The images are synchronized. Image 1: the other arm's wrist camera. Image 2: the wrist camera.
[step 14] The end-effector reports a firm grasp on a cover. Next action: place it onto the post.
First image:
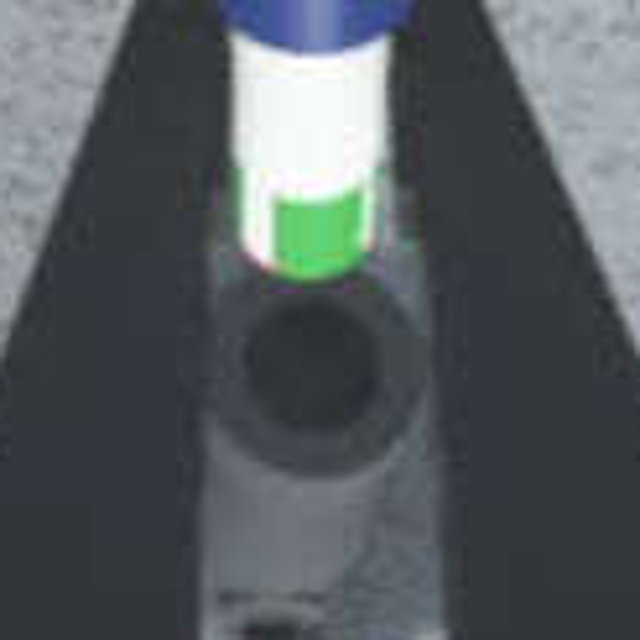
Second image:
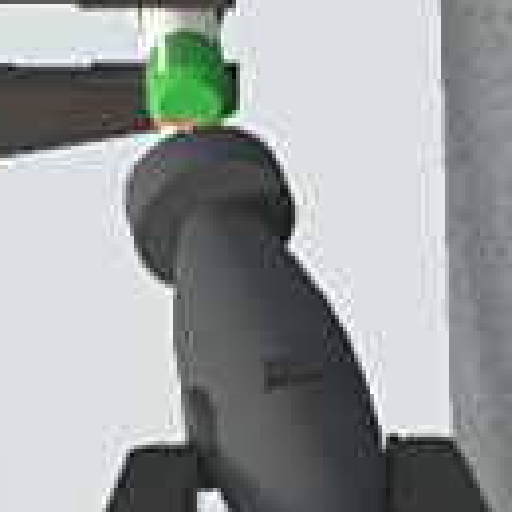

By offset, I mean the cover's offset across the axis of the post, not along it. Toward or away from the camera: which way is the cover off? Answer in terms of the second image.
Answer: Toward the camera

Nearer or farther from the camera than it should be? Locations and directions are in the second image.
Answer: nearer

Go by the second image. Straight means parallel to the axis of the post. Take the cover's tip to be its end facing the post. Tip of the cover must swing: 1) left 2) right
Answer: 2

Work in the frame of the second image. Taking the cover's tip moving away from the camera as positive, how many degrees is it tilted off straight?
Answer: -5.4°
